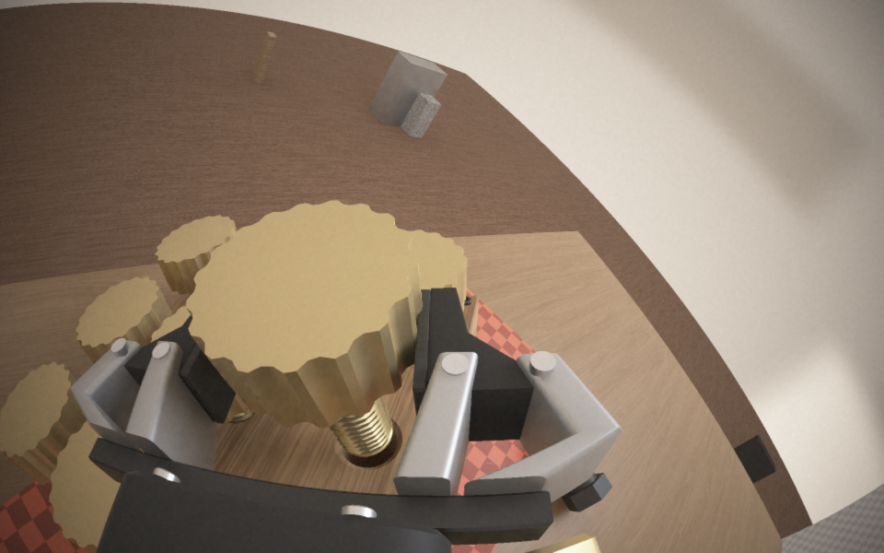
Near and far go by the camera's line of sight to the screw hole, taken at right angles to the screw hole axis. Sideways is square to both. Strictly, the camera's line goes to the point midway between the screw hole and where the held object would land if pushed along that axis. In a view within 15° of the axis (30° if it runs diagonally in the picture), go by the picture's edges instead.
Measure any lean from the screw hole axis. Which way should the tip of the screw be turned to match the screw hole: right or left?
Left
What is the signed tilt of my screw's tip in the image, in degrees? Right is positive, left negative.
3°
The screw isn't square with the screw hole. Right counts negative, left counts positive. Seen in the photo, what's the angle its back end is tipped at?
3°
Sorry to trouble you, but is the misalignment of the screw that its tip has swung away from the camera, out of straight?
Yes
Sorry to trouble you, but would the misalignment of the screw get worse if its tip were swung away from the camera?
Yes
